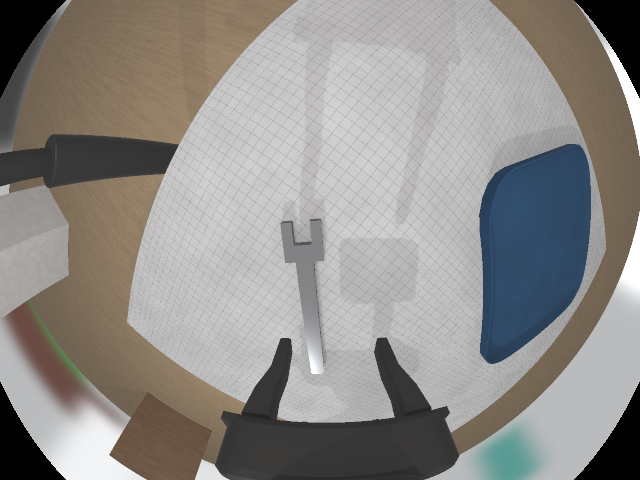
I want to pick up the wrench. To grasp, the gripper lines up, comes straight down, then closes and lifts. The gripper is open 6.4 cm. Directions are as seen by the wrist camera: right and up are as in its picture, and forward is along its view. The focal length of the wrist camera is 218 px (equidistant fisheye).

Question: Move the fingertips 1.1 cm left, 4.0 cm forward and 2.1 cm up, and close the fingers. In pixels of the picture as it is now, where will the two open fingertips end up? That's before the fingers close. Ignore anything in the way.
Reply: [284, 305] and [354, 306]

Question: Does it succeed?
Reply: Yes.
